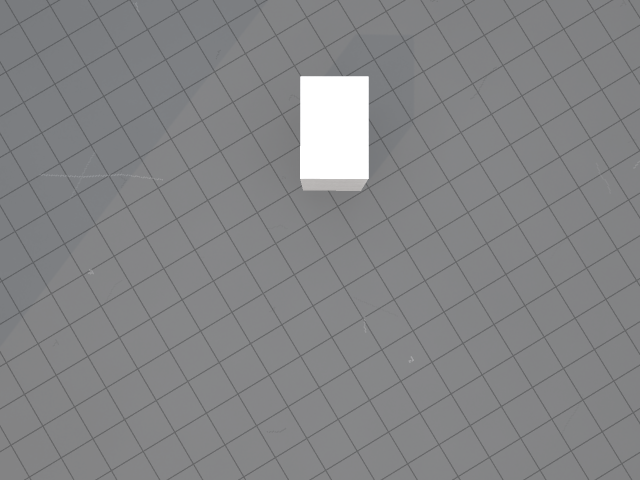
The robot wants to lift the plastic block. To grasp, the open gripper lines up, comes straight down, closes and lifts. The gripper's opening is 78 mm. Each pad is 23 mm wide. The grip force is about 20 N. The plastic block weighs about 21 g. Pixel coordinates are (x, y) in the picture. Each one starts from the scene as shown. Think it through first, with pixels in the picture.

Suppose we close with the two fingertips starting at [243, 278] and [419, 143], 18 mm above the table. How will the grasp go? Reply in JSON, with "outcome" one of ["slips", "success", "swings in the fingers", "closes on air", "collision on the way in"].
Way in: clear.
The fingers overlap it by 12 mm from their tips.
They meet a corner or a slope.
That's too steep for friction to hold.
Answer: {"outcome": "slips"}

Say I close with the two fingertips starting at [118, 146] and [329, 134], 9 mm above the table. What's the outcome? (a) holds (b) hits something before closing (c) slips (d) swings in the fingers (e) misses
Way in: a finger hits the plastic block at [337, 156].
Answer: b

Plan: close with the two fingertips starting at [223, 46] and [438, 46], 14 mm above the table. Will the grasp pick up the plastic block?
Way in: clear.
Between the pads: nothing. They close 5 mm to the side of it.
Answer: No.
